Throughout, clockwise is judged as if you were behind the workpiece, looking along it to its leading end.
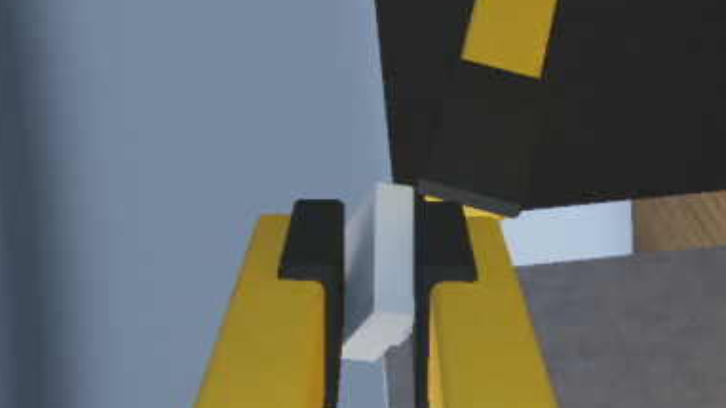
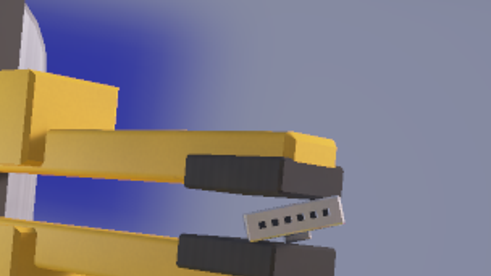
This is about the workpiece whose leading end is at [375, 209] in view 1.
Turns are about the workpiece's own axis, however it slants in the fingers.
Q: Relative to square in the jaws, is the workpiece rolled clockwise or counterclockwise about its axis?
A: Clockwise
